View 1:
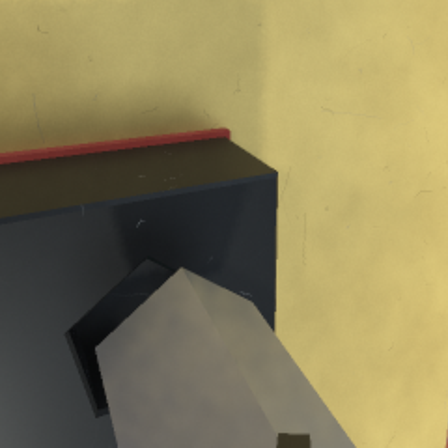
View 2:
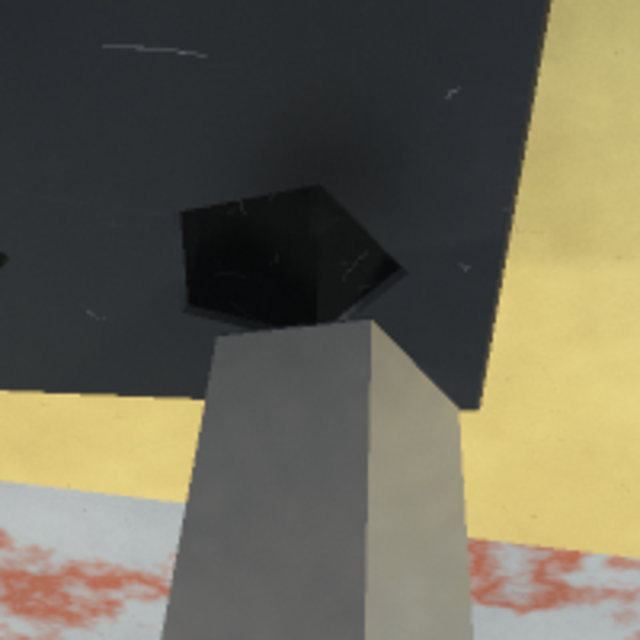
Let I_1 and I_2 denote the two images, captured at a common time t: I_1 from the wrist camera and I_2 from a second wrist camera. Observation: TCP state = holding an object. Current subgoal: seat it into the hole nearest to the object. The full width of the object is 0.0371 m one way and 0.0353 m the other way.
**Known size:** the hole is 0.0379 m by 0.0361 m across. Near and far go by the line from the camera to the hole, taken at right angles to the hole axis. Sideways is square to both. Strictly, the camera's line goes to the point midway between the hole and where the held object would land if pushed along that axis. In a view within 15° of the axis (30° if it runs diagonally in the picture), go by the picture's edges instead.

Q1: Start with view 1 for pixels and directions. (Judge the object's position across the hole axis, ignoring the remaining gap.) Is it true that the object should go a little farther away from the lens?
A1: Yes
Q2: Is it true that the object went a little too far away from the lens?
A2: No
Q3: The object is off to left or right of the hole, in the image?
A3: Right
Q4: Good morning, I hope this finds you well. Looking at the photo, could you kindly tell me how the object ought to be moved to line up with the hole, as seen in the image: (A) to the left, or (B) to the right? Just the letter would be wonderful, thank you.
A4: A
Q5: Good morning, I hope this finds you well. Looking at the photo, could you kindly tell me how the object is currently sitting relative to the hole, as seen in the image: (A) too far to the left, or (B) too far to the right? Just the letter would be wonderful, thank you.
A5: B
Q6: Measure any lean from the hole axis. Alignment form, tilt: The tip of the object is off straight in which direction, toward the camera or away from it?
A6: The tip is off straight by 3° toward the camera.
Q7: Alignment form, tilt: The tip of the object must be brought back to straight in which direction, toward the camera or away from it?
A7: The tip must be brought back 3° away from the camera.
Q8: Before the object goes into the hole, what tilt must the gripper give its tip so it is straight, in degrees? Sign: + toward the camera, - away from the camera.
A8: -3°
